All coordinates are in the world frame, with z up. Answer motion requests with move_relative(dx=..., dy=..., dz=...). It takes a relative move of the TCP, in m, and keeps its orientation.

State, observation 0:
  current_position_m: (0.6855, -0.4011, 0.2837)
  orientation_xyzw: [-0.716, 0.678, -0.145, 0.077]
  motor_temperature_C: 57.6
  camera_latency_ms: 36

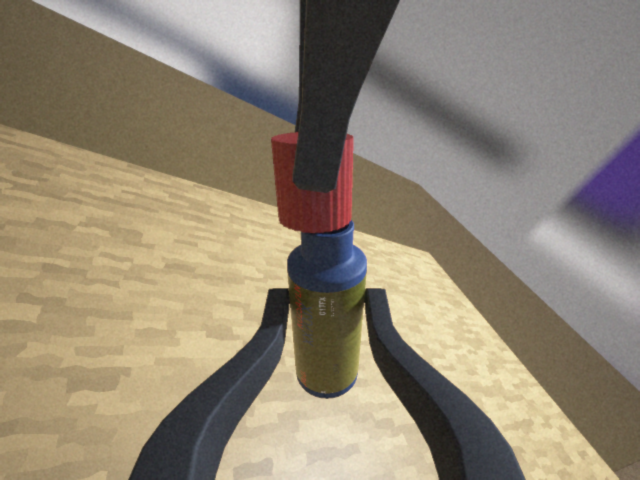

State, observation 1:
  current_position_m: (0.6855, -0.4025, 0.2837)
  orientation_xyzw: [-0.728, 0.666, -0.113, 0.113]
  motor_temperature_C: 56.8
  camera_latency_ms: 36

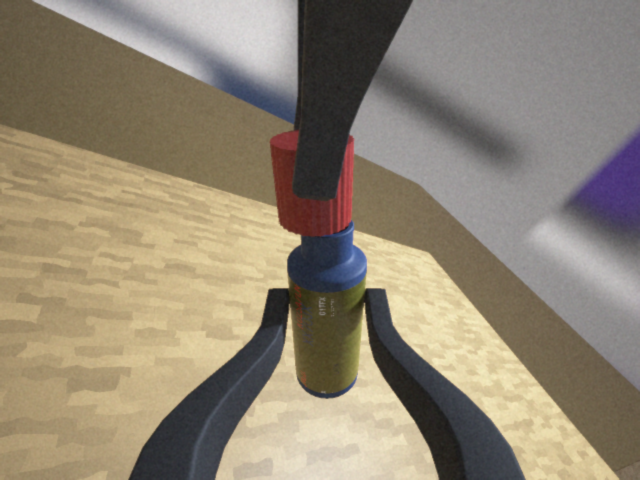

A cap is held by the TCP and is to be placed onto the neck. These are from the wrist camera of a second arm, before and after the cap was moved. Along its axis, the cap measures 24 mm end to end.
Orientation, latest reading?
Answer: [-0.728, 0.666, -0.113, 0.113]
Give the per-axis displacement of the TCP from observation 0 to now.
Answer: (0.0000, -0.0014, 0.0000)
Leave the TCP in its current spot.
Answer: move_relative(dx=0.0000, dy=0.0000, dz=0.0000)
